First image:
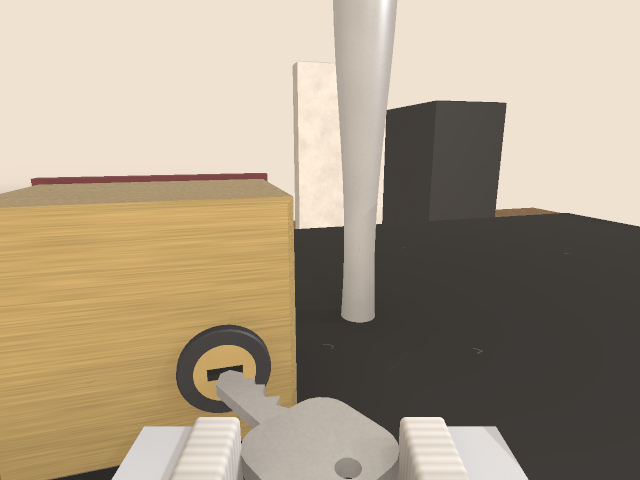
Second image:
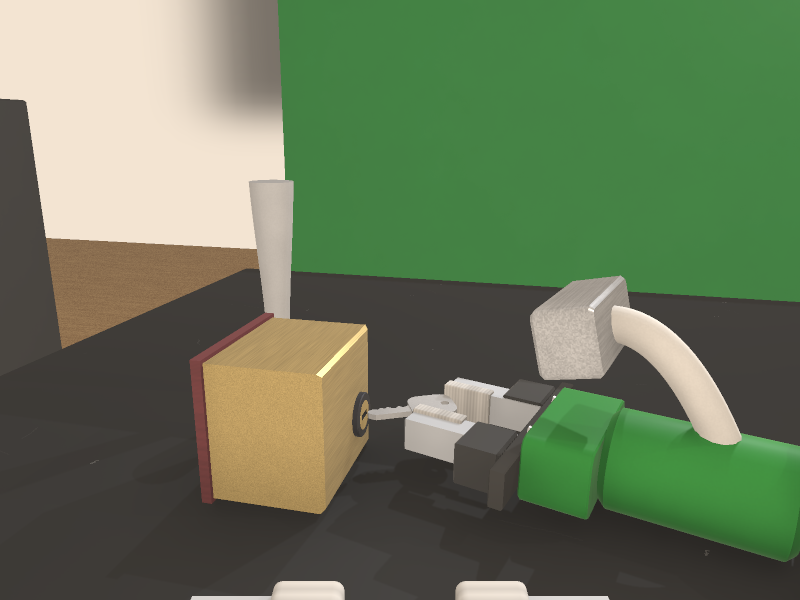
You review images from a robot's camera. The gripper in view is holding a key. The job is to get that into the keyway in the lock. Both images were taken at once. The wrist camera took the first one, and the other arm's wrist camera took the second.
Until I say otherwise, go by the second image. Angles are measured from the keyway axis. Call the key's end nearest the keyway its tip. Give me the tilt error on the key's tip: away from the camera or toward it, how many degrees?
Toward the camera, 23°
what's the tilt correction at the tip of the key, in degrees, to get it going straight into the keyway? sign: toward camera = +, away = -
-23°
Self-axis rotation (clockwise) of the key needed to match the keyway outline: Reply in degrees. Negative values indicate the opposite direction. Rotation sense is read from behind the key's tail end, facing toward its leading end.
0
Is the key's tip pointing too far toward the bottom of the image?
Yes
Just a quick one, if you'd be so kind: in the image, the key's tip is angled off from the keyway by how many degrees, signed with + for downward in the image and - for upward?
+12°
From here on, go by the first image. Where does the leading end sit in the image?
(225, 377)
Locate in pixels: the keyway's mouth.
(225, 373)
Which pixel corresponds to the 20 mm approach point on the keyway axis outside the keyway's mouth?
(231, 436)
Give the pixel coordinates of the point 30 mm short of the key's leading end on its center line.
(318, 454)
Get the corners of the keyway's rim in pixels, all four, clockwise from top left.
(206, 370), (242, 364), (243, 375), (207, 381)
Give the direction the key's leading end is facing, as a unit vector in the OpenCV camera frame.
[-0.67, -0.15, 0.73]
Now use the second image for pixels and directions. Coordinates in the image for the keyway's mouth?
(364, 414)
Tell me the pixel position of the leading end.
(368, 414)
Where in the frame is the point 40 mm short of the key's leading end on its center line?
(452, 405)
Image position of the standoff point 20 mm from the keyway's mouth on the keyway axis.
(407, 419)
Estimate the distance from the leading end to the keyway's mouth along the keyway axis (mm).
2 mm
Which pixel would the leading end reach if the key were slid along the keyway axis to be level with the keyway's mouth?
(364, 414)
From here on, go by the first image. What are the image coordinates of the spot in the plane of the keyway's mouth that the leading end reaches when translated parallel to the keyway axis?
(225, 372)
